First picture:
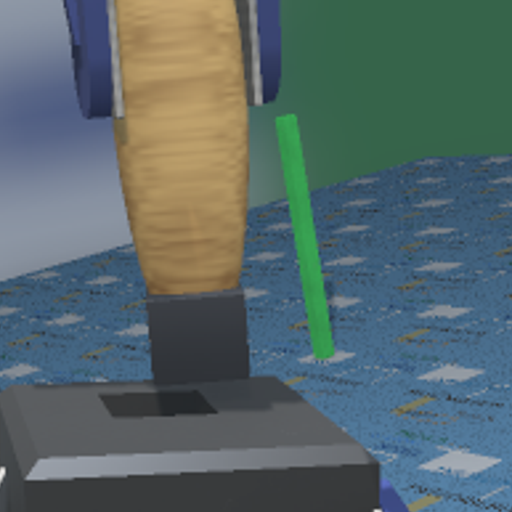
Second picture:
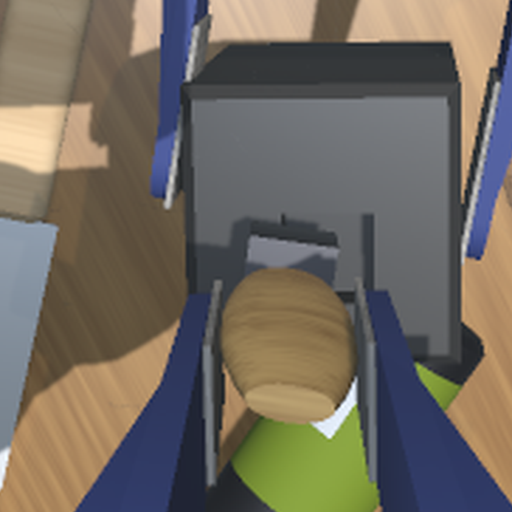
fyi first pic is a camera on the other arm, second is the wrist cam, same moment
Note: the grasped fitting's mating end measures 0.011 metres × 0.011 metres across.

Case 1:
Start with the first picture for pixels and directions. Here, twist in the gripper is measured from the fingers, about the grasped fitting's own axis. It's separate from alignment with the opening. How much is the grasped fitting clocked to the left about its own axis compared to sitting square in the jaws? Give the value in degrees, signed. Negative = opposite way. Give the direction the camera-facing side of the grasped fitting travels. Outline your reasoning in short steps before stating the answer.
Across its tip, its midline runs from (154, 375) to (244, 368)
Square in the fingers, that would run from (155, 377) to (243, 366)
So it's rolled about 10° to the left
Final answer: 10
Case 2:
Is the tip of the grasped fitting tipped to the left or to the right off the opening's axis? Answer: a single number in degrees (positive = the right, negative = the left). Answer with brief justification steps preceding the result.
Tip at (199, 371)
30 mm back along its center line: (179, 111)
If it were straight, that would be at (202, 109)
The difference has a component of 22.6 px to the left
At about 8.95 px/mm, that's 22.6 / 8.95 = 2.5 mm
Its tail end leans asin(2.5 / 30) = 5° that way, so its tip points to the right
Final answer: 5
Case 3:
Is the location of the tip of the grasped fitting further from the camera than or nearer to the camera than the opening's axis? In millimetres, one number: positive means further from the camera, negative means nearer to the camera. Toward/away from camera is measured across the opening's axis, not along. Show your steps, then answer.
The first picture: tip at (199, 371), opening at (156, 403)
The second picture: tip at (287, 267), opening at (328, 259)
Let g be the gap along the axis, d the offset away from the first picture's camera, and s the offset to the right in the first picture
s ≈ 5.0 mm
In the first picture it looks 3.7 mm out along the axis: 0.97 g + 0.23 d = 3.7
In the second picture it looks 2.2 mm out along the axis: 0.25 g + 0.97 d + 0.04 s = 2.2
Solving: g = 3.5 mm, d = 1.1 mm
Final answer: 1.1
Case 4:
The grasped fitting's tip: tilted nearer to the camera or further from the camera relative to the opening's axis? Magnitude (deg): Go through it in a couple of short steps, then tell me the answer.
If it were straight, the grasped fitting would be seen about 78° from end-on
It's seen about 76° from end-on
Its tail end leans 78 - 76 = 2° nearer to the camera, so its tip points further from the camera
Final answer: 2° further
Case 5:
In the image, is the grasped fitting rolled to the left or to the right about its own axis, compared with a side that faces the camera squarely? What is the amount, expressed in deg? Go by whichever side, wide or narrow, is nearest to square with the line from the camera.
1° right
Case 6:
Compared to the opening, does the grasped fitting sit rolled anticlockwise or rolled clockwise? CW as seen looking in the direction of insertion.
Clockwise
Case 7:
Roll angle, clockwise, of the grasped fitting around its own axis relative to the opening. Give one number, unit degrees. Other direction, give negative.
10
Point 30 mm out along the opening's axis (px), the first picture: (157, 142)
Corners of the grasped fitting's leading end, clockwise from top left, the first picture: (154, 365), (241, 358), (248, 378), (155, 386)
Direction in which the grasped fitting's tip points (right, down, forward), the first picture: [0.08, 0.98, 0.21]
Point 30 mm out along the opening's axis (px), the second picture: (313, 323)
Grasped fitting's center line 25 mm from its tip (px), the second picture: (288, 319)
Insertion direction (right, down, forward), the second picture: [0.09, -0.16, 0.98]
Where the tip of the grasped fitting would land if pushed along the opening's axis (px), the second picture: (289, 260)
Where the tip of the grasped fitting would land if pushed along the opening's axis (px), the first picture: (199, 401)
